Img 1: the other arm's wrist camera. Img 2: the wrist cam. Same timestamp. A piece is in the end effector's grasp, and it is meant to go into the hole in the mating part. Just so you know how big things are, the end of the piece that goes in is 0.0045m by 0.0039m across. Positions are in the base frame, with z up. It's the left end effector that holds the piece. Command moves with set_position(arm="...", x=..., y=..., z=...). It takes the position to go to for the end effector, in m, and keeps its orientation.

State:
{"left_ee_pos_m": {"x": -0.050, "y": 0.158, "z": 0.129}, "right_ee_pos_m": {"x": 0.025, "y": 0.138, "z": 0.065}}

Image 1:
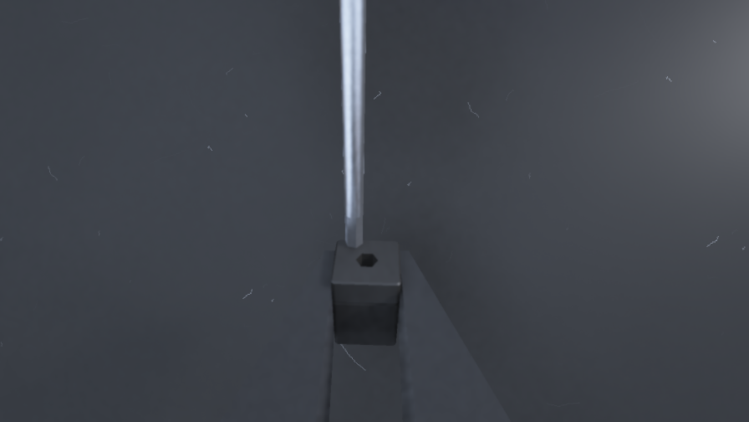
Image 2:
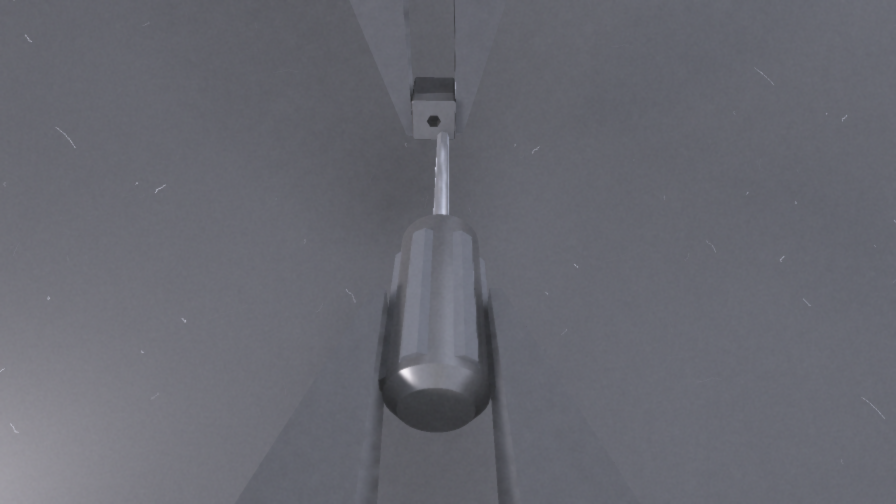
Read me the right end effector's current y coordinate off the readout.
0.138
